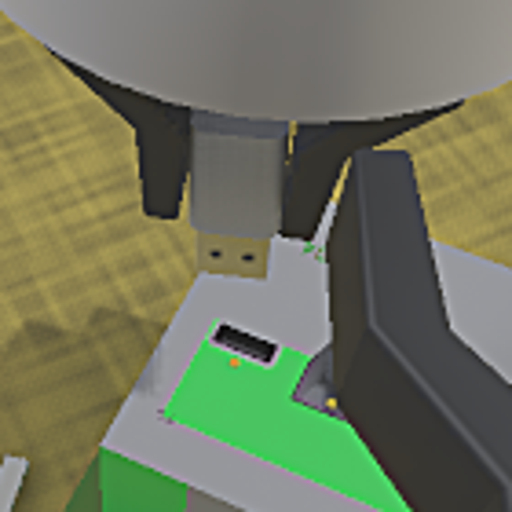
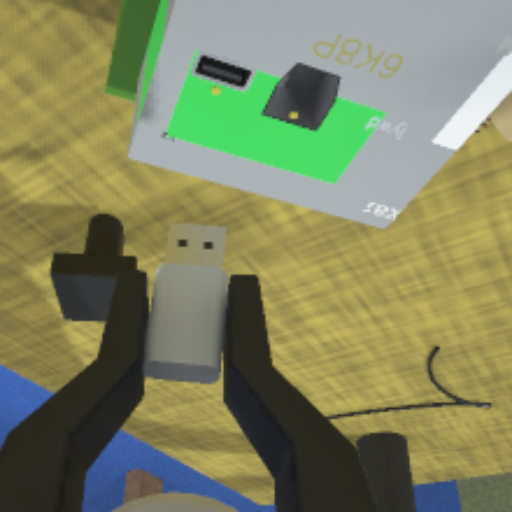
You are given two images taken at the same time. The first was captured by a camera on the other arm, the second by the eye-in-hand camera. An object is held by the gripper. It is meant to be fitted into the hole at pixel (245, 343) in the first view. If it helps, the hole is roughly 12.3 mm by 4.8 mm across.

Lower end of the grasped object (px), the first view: (232, 266)
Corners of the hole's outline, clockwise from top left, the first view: (221, 322), (278, 346), (269, 364), (211, 340)
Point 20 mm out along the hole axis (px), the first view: (253, 284)
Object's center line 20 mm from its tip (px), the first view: (236, 186)
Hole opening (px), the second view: (223, 71)
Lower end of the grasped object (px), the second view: (197, 231)
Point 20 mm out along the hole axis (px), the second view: (221, 131)
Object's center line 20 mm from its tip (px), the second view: (188, 307)
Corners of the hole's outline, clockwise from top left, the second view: (201, 54), (252, 71), (244, 88), (194, 72)
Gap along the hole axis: 38.7 mm
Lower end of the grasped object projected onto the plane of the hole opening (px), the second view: (204, 110)
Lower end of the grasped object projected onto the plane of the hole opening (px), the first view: (218, 386)
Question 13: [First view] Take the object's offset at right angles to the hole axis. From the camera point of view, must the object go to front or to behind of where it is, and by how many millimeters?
To behind, 10.8 mm
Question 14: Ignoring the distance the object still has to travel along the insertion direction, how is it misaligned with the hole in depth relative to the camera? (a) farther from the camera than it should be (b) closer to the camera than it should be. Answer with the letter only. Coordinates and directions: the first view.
b
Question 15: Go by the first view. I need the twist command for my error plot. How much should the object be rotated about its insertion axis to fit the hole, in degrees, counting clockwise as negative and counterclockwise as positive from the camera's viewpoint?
-16°
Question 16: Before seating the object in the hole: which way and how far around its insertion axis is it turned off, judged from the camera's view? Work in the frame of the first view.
counterclockwise 16°
